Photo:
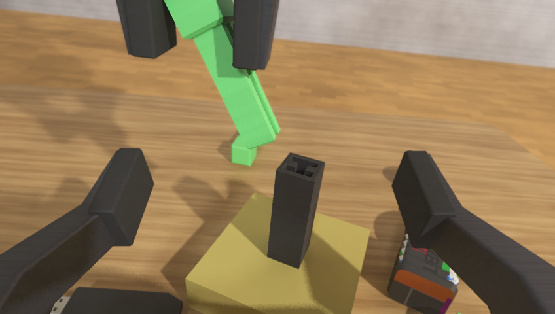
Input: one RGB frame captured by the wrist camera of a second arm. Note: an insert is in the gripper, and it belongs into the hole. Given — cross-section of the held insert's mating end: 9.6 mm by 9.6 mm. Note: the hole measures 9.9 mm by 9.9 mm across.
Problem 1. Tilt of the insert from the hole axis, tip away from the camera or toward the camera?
Toward
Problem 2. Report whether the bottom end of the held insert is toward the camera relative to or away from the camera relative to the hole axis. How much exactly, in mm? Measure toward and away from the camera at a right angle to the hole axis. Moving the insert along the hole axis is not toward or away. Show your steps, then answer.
Tip at (264, 140), hole at (301, 165)
Gap along the axis ≈ 9.8 mm
Pushed straight in, it lands at (262, 166)
Its miss has a component of 5.2 px toward the camera
Scale that way ≈ 1.55 px/mm
Offset = 5.2 / 1.55 = 3.4 mm
=> Toward, 3.4 mm
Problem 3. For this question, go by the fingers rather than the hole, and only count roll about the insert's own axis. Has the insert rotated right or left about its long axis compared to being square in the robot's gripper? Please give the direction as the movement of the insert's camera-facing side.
Left
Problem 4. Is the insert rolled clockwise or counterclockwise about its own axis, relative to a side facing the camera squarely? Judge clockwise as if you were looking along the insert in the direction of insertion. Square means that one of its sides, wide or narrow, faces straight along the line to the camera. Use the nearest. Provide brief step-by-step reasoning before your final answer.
Across its tip, its midline runs from (253, 144) to (276, 136)
Square to the camera, that would run from (253, 146) to (276, 135)
So it's rolled about 22° clockwise
=> Clockwise
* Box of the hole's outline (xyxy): [284, 155, 318, 176]
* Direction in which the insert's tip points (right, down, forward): [0.40, 0.86, 0.31]
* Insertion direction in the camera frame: [-0.09, 0.85, 0.52]
